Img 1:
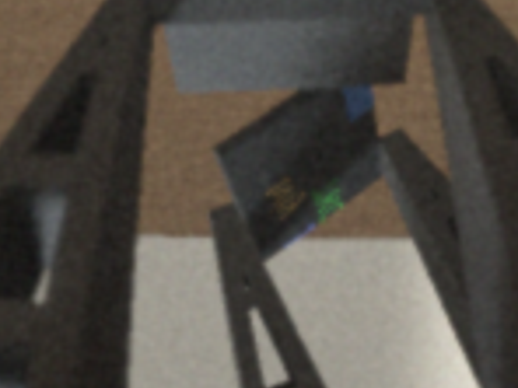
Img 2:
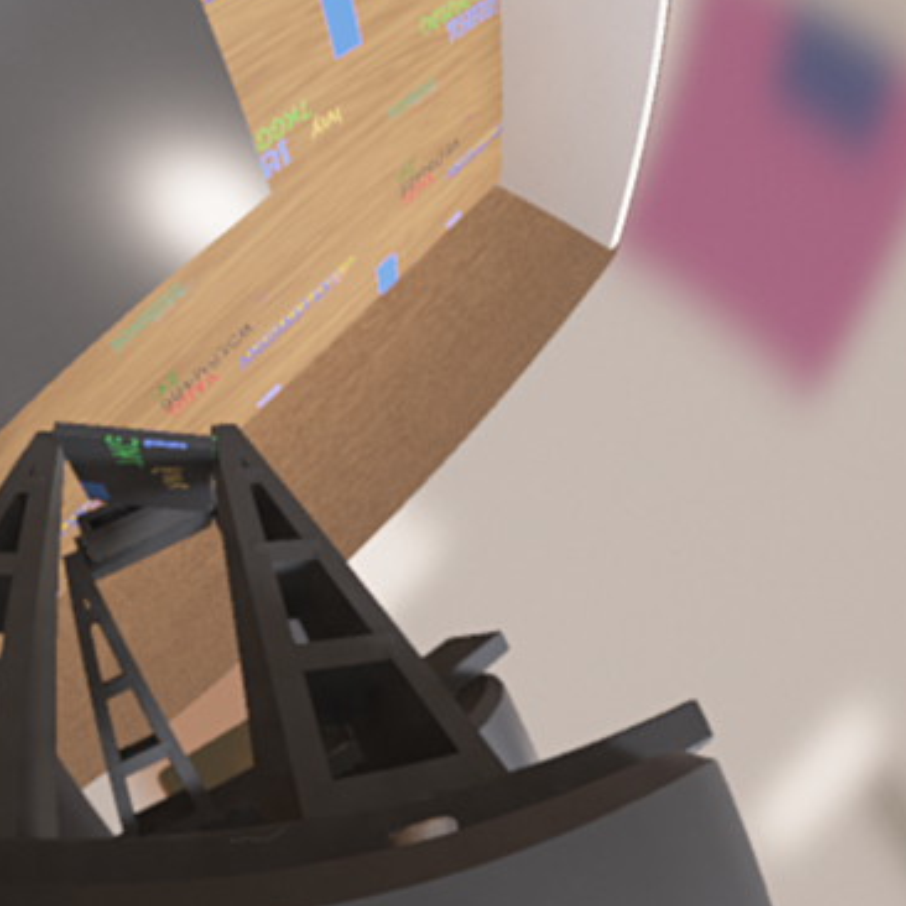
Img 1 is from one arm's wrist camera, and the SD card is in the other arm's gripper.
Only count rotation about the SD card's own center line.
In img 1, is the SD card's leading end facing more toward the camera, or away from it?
Toward

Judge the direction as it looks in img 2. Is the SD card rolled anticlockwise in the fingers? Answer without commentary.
No
